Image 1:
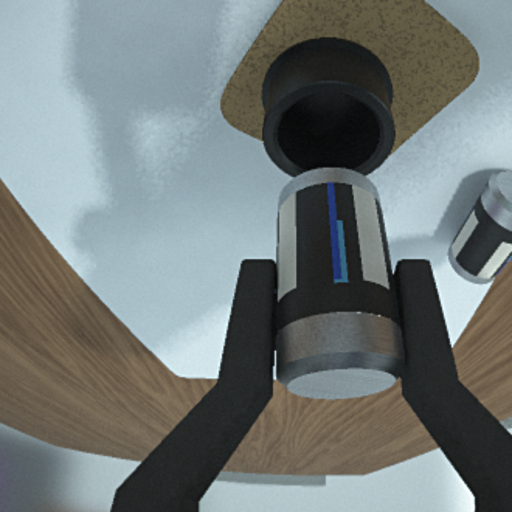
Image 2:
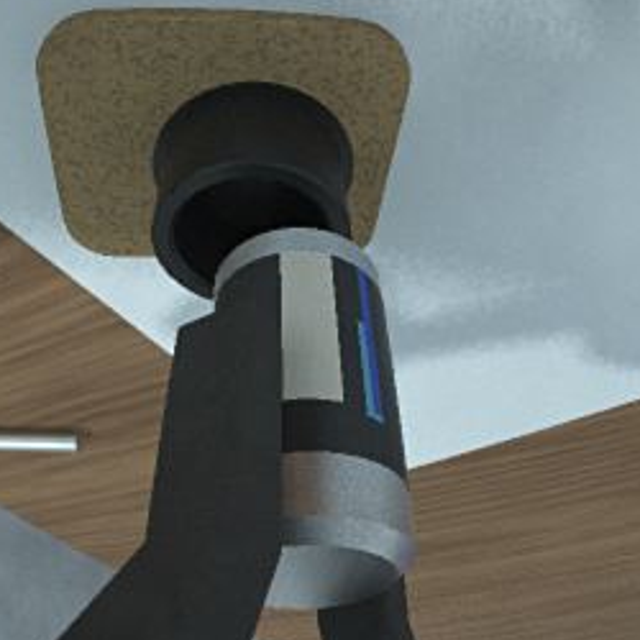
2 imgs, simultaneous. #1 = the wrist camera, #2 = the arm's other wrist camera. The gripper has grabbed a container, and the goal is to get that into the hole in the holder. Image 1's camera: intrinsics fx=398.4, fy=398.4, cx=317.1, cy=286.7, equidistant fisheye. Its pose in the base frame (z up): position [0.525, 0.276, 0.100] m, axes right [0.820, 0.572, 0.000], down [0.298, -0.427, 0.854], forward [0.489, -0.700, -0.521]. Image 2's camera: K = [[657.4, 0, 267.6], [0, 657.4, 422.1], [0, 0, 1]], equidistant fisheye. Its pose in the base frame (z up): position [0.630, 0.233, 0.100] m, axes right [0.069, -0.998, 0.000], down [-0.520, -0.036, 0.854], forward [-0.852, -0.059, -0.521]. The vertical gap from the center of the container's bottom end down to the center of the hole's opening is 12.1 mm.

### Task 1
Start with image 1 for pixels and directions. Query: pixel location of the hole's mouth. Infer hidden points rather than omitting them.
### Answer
(328, 139)

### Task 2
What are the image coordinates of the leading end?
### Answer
(328, 197)

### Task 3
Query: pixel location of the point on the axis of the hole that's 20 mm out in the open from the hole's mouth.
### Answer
(330, 199)

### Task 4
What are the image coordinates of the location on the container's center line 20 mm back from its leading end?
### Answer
(333, 272)

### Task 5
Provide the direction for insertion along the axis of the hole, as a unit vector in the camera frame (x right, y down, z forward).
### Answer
[0.00, -0.85, 0.52]

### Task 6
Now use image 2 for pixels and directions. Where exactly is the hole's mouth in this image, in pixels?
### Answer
(251, 242)

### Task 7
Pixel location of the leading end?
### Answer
(296, 282)

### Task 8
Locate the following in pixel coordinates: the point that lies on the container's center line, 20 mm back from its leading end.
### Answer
(301, 398)

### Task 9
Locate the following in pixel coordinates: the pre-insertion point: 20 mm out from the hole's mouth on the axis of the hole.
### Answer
(248, 343)

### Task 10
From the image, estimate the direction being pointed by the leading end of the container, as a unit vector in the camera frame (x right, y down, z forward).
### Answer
[0.00, -0.83, 0.56]

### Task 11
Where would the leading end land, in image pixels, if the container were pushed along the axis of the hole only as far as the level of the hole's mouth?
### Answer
(294, 224)

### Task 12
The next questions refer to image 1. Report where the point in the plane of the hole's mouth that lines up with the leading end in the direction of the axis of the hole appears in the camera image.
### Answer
(327, 163)

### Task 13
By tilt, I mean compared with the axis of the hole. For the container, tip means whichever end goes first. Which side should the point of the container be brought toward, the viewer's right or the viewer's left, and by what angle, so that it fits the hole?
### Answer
The viewer's right, 2°

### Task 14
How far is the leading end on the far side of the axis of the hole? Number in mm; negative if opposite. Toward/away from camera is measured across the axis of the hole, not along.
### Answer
8

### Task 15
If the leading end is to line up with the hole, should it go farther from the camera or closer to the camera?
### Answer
closer

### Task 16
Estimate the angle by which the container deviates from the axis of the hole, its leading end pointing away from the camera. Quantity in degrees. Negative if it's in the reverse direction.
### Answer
-1

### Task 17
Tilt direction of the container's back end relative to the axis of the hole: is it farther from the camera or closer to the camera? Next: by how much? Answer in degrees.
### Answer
1 deg farther
